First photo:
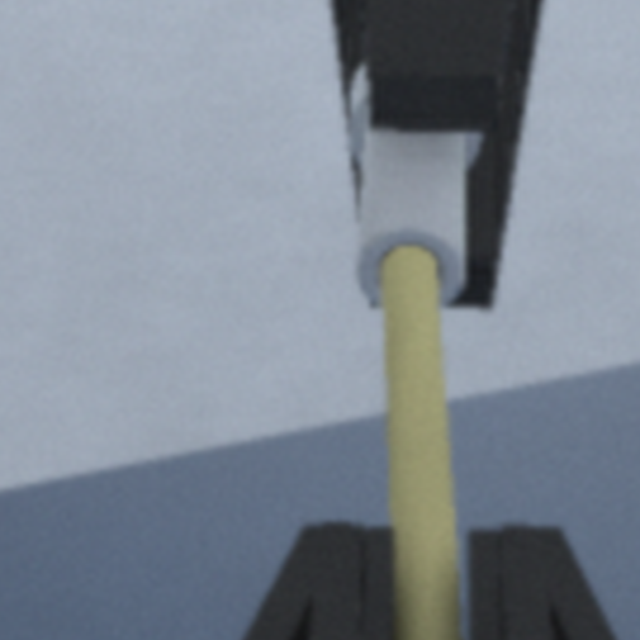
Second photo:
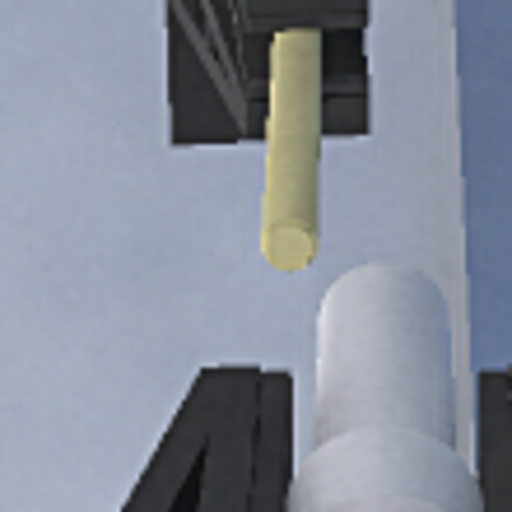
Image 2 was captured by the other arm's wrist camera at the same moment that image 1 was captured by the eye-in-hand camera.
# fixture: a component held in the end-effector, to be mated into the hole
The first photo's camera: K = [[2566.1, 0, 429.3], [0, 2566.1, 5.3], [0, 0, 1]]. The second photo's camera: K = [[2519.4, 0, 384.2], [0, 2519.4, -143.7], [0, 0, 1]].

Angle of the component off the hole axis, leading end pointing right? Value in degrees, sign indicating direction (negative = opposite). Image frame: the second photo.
1
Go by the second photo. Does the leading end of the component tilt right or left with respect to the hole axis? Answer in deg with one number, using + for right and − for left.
1
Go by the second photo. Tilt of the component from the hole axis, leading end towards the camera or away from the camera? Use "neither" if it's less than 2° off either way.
Towards
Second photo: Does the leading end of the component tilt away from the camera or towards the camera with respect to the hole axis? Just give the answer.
Towards
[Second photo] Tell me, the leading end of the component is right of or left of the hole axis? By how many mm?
Left, 7.0 mm
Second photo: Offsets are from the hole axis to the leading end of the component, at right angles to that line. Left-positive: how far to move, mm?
-7.0 mm
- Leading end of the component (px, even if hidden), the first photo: [408, 266]
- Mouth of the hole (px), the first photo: [410, 273]
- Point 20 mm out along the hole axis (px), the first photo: [406, 411]
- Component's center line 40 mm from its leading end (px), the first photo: [425, 582]
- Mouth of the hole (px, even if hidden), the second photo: [384, 317]
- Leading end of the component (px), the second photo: [289, 247]
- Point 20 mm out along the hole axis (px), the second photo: [384, 189]
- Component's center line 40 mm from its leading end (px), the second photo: [296, 54]
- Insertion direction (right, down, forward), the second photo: [0.00, 0.32, -0.95]
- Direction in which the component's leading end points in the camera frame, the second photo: [0.02, 0.28, -0.96]
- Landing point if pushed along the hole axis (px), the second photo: [284, 317]
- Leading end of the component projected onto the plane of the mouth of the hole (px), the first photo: [410, 200]
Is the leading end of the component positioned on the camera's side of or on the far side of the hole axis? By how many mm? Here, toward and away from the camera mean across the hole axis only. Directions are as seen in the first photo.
Camera's side, 7.0 mm
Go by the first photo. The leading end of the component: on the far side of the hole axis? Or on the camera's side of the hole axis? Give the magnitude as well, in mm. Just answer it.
Camera's side, 7.0 mm
